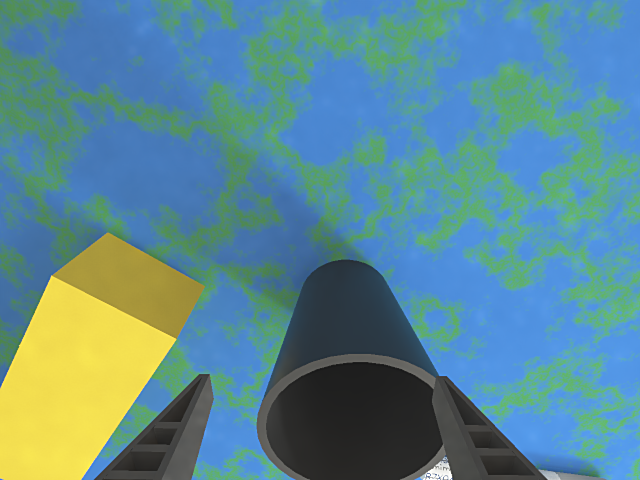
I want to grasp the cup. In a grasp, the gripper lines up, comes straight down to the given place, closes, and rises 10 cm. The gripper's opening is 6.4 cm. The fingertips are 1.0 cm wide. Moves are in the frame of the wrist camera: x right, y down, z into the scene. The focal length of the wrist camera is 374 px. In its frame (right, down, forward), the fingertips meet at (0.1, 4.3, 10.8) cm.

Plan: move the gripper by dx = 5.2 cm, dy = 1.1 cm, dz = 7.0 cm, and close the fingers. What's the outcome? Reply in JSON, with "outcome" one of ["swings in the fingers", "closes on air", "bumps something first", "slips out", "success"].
{"outcome": "success"}

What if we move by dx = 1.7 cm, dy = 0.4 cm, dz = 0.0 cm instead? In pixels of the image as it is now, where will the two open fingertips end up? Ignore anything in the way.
(270, 402) and (493, 404)

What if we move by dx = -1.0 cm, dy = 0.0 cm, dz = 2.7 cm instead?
(205, 356) and (382, 358)

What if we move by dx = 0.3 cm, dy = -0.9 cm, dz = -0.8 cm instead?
(215, 366) and (456, 369)

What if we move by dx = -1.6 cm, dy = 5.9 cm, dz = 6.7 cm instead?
(218, 456) and (354, 458)

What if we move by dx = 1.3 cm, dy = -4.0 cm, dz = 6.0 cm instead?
(279, 244) and (422, 245)

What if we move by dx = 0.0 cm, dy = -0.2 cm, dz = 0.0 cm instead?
(211, 378) and (433, 380)
